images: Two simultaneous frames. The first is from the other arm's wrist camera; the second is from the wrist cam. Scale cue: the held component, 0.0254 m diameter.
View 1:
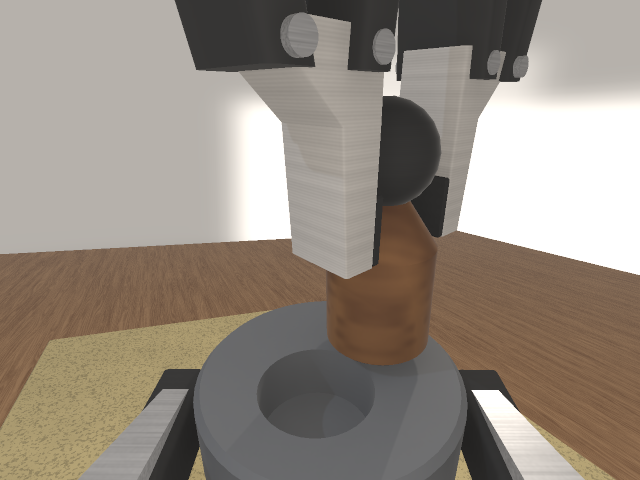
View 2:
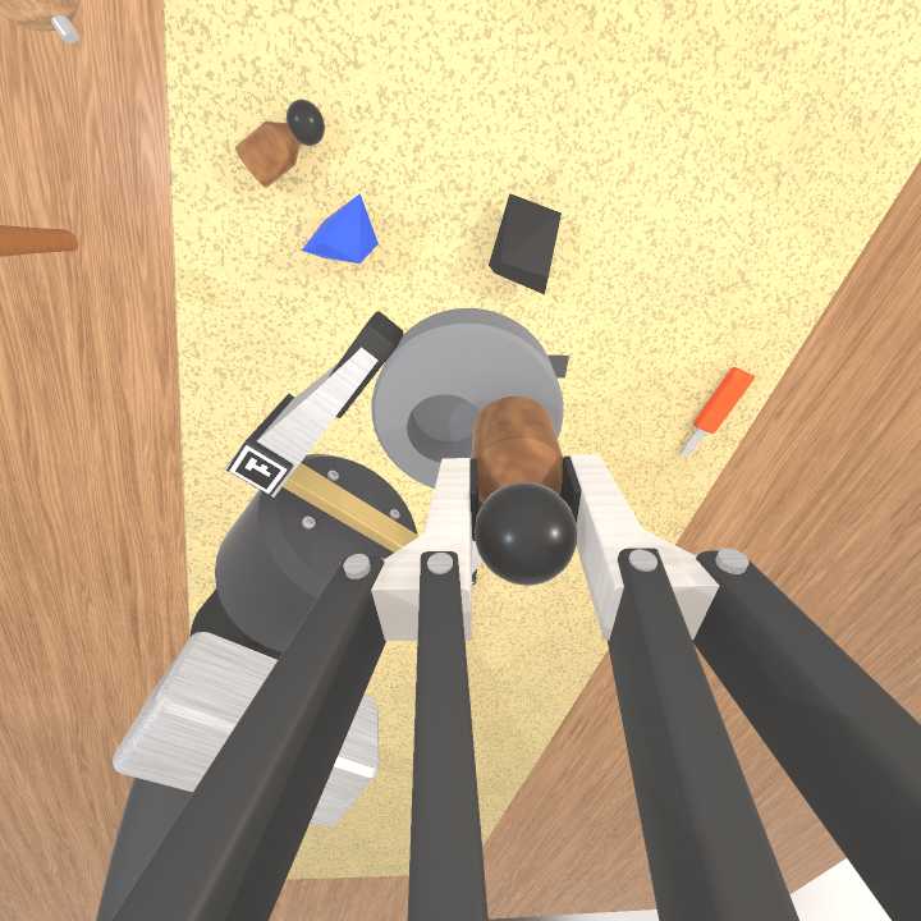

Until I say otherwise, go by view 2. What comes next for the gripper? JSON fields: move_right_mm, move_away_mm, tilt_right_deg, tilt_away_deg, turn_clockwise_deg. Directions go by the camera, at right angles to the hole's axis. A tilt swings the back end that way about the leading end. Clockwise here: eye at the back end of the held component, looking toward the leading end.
{"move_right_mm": -21.4, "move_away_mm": 1.2, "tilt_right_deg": 1, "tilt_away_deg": 1, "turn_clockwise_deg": 0}
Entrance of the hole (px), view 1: [315, 387]
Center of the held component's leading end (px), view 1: [376, 332]
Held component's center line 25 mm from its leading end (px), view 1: [380, 242]
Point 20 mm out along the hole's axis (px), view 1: [315, 309]
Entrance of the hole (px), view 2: [446, 430]
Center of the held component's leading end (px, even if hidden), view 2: [512, 432]
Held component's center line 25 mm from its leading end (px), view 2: [518, 479]
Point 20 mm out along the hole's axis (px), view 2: [441, 465]
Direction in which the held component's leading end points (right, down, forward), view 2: [0.05, -0.56, 0.83]
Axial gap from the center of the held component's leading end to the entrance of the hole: 3.5 mm
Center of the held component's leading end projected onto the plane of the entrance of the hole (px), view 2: [511, 426]
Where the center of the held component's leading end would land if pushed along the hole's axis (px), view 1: [375, 344]
